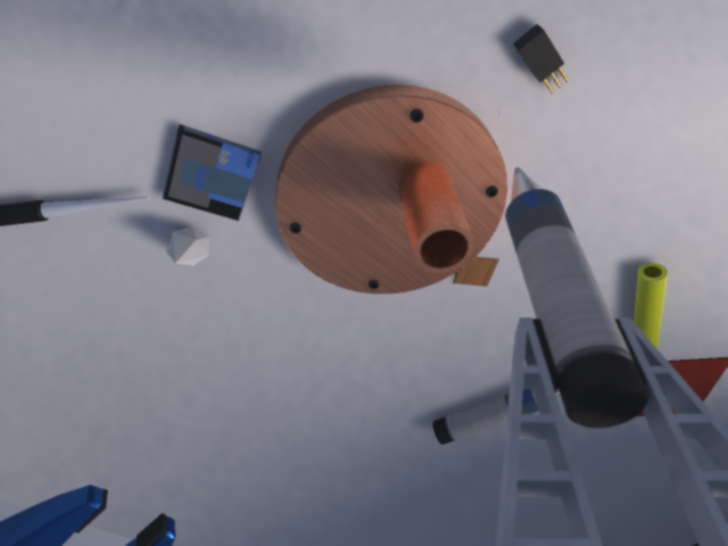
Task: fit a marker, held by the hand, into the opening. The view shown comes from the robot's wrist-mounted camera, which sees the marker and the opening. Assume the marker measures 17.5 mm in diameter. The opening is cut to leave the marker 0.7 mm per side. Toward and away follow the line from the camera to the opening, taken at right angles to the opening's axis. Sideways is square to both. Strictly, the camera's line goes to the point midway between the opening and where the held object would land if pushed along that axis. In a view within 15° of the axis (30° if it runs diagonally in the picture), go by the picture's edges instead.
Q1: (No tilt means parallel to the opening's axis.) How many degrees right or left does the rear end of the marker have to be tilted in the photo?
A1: 5° right.

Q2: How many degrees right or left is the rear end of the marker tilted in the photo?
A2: 5° left.

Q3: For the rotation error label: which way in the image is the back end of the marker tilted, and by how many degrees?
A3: Left, 5°

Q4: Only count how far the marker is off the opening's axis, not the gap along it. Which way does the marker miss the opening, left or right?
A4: right

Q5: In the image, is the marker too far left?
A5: No

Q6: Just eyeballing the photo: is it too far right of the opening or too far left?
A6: It's too far right.

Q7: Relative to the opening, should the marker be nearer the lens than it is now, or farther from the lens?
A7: Farther

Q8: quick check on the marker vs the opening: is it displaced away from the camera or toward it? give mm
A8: toward the camera, 20.5 mm

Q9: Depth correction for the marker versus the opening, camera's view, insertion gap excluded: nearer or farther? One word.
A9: farther
